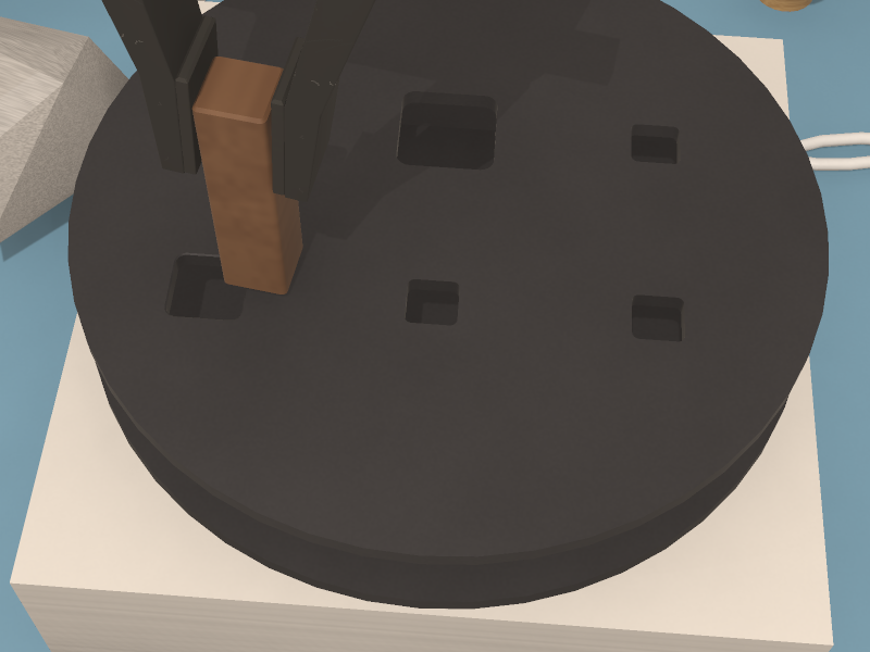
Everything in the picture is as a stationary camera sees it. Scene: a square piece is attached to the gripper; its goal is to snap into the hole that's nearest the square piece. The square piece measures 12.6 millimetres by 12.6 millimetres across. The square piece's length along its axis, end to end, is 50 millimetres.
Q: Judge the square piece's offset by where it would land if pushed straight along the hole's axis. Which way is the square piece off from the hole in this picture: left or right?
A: right

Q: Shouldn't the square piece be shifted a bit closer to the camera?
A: Yes

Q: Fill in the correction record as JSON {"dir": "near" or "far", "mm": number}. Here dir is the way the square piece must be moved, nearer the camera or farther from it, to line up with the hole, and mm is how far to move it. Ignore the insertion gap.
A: {"dir": "near", "mm": 1.9}

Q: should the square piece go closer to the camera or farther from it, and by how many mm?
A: closer to the camera, 1.9 mm

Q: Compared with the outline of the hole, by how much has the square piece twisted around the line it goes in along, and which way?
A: Clockwise, 9°.
